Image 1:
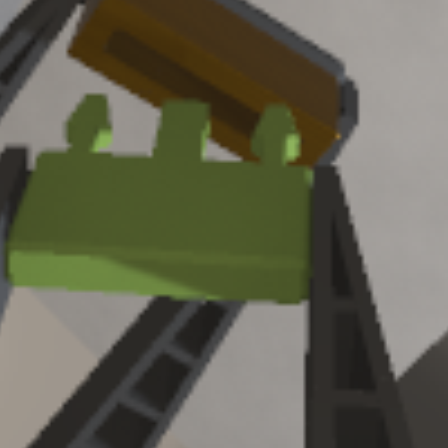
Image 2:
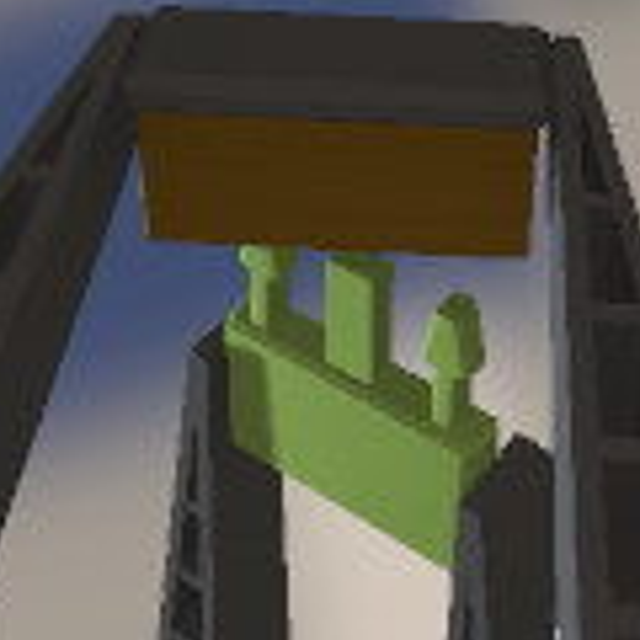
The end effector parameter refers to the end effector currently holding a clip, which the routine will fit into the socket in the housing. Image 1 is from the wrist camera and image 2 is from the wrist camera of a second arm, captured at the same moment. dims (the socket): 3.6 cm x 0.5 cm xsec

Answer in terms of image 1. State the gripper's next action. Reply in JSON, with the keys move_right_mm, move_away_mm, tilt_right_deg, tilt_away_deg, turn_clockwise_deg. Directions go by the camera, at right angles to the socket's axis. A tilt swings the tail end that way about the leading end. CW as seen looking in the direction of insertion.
{"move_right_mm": 2.3, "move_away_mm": 0.0, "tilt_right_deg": 0, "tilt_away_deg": 0, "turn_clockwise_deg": 32}
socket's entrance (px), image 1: (204, 95)
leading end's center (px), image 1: (186, 111)
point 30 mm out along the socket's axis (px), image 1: (185, 204)
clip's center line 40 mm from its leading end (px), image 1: (156, 272)
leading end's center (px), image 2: (359, 257)
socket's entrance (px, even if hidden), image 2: (342, 214)
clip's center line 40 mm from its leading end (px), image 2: (356, 486)
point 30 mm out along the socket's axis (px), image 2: (342, 395)
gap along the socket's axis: 5.8 mm
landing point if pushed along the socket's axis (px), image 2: (359, 220)
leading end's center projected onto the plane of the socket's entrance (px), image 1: (190, 93)

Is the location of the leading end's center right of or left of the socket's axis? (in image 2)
right

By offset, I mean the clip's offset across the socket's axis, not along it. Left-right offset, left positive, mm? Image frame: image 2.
-2.0 mm
